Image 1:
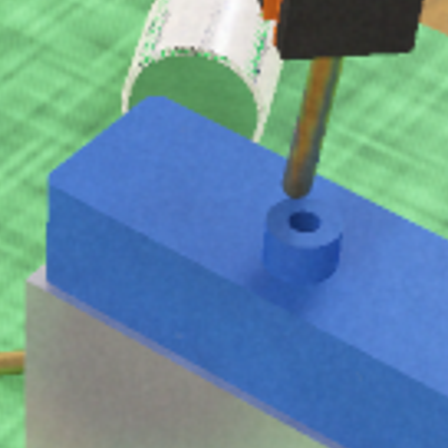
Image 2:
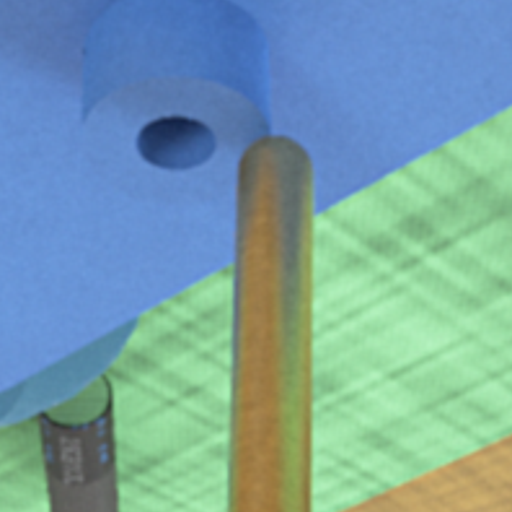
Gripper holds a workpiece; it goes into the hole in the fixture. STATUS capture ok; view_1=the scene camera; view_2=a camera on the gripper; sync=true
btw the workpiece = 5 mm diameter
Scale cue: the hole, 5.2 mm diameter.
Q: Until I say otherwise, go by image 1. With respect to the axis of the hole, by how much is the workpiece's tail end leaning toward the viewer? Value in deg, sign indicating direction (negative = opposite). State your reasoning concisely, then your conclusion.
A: If it were straight, the workpiece would be seen about 52° from end-on
It's seen about 51° from end-on
Its tail end leans 52 - 51 = 1° toward the viewer, so its tip points away from the viewer
=> +1
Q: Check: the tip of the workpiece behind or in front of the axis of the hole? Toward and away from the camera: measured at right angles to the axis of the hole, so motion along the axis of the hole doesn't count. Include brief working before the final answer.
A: Image 1: tip at (294, 195), hole at (304, 222)
Image 2: tip at (275, 142), hole at (176, 143)
Let g be the gap along the axis, d the offset away from image 1's camera, and s the offset to the right in image 1
s ≈ -2.1 mm
In image 1 it looks 4.0 mm out along the axis: 0.78 g + 0.63 d = 4.0
In image 2 it looks 6.4 mm across the axis (right is positive): 0.97 d - 0.26 s = 6.4
Solving: g = 0.3 mm, d = 6.0 mm
=> behind
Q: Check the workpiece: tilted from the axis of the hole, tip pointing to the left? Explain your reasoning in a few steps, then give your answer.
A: Tip at (294, 195)
20 mm back along its center line: (319, 92)
If it were straight, that would be at (306, 90)
The difference has a component of 13.4 px to the right
At about 6.52 px/mm, that's 13.4 / 6.52 = 2.1 mm
Its tail end leans asin(2.1 / 20) = 6° that way, so its tip points to the left
=> yes
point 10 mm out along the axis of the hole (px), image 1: (310, 170)
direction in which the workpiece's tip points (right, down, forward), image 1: [-0.12, 0.59, 0.80]
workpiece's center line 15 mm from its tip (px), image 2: (272, 347)
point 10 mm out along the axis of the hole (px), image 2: (175, 268)
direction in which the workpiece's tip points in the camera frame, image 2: [0.03, -0.91, 0.41]
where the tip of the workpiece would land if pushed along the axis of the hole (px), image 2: (275, 140)
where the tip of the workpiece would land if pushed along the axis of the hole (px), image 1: (294, 196)
